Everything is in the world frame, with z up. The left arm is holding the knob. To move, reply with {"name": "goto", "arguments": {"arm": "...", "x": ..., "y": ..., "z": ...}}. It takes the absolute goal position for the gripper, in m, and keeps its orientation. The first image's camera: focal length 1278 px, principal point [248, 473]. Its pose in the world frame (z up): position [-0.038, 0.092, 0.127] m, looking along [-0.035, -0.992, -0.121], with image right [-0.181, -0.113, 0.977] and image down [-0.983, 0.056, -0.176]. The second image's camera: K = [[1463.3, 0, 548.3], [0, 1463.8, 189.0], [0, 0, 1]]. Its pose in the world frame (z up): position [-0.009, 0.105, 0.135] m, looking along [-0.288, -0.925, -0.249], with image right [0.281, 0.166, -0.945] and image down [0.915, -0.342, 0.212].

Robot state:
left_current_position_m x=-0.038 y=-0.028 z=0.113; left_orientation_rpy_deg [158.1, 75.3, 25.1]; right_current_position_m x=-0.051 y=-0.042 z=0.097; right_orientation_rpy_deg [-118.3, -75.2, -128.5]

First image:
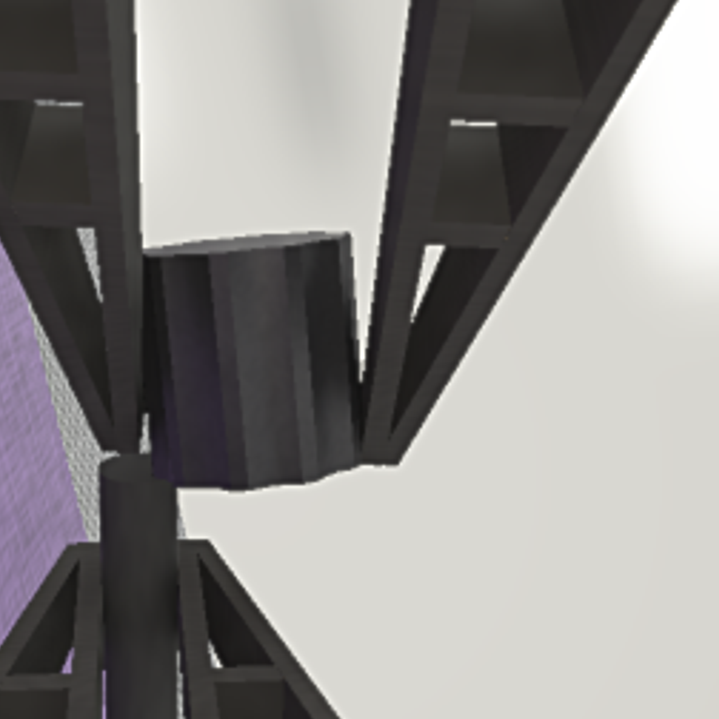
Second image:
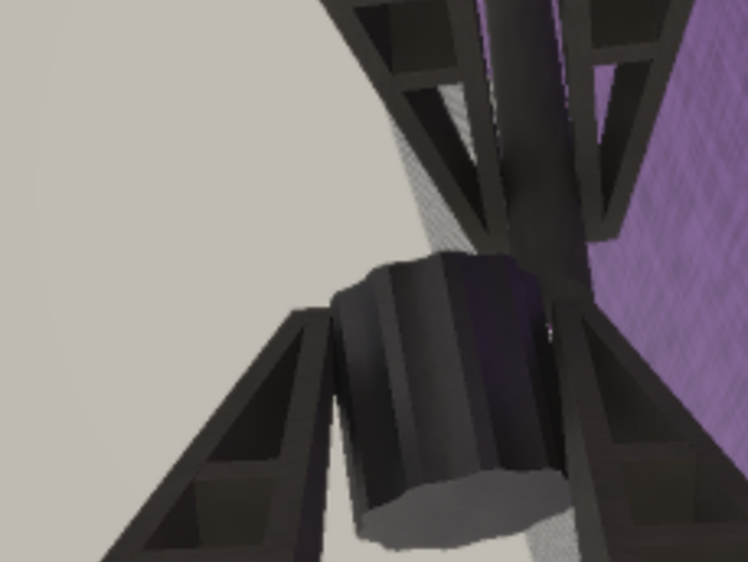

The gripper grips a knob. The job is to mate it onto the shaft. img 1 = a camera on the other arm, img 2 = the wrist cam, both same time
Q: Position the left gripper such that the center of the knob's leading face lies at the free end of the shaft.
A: {"name": "goto", "arguments": {"arm": "left", "x": -0.036, "y": -0.033, "z": 0.100}}
